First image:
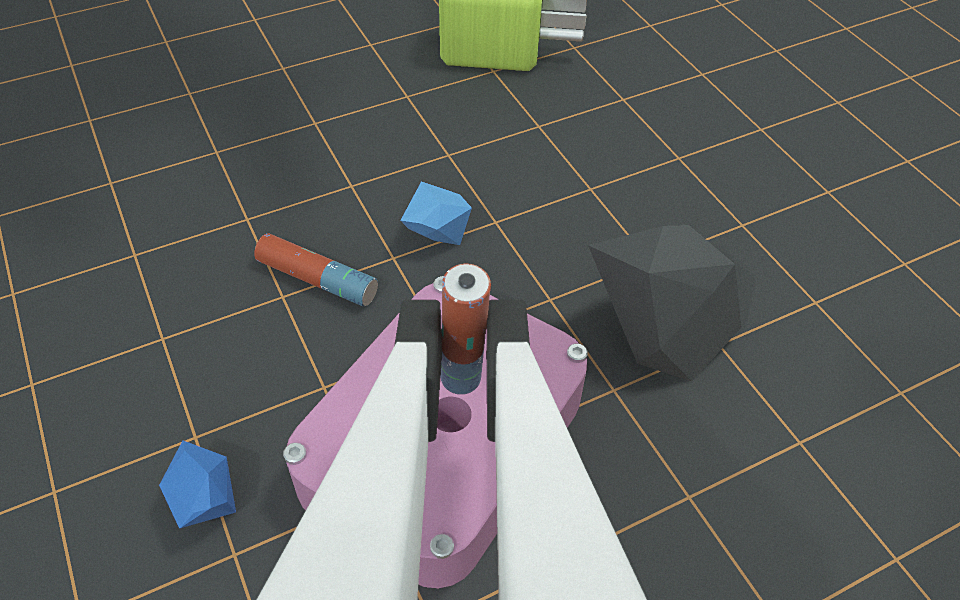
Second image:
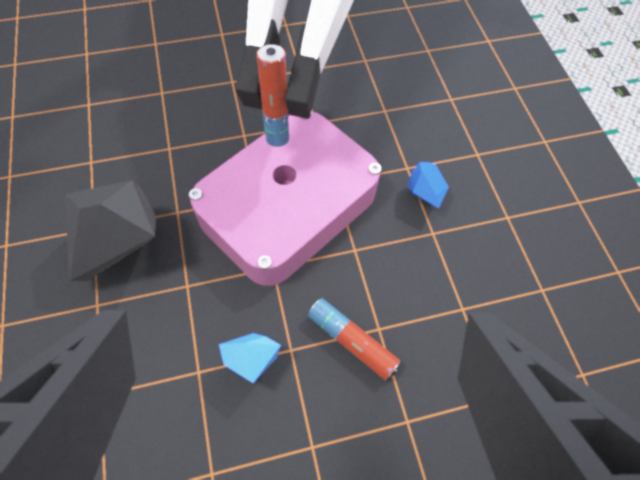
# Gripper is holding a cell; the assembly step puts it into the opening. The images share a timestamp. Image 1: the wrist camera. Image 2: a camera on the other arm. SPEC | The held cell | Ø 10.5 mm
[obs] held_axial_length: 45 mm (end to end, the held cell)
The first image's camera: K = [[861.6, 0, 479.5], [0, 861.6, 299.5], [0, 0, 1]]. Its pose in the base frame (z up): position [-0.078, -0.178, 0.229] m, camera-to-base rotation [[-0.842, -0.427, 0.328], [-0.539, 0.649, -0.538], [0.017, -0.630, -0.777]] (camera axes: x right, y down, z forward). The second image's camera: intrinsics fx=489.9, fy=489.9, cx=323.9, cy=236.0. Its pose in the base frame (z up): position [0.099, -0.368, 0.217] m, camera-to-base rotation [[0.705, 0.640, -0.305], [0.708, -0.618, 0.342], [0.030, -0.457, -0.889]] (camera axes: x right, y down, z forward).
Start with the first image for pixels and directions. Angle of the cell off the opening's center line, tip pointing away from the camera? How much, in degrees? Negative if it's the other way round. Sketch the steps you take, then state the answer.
If it were straight, the cell would be seen about 34° from end-on
It's seen about 28° from end-on
Its top leans 34 - 28 = 6° towards the camera, so its tip points away from the camera
So: +6
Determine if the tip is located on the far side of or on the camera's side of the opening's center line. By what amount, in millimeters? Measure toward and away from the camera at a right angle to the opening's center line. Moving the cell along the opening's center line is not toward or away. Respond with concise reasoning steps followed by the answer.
The first image: tip at [460, 377], opening at [450, 414]
The second image: tip at [277, 139], opening at [284, 174]
Let g be the gap along the axis, d the offset away from the first image's camera, and s the offset to the right in the first image
s ≈ 2.8 mm
In the first image it looks 9.5 mm out along the axis: 0.52 g + 0.85 d - 0.01 s = 9.5
In the second image it looks 15.9 mm out along the axis: 0.57 g - 0.79 d + 0.24 s = 15.9
Solving: g = 22.9 mm, d = -2.8 mm
So: 2.8 mm to the camera's side
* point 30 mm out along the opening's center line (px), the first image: [449, 352]
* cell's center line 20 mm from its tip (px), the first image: [463, 338]
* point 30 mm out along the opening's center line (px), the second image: [281, 134]
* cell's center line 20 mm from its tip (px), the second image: [274, 103]
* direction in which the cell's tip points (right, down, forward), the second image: [-0.02, 0.56, 0.83]
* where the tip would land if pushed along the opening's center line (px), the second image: [280, 169]
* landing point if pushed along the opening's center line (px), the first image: [460, 422]
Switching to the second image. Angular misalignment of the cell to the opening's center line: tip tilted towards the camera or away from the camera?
towards
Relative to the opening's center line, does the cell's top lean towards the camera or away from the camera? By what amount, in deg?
7° away
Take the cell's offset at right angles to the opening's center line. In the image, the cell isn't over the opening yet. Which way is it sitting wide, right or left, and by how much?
Left, 1.8 mm
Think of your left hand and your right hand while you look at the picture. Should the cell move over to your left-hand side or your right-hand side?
It should move over to the right-hand side.
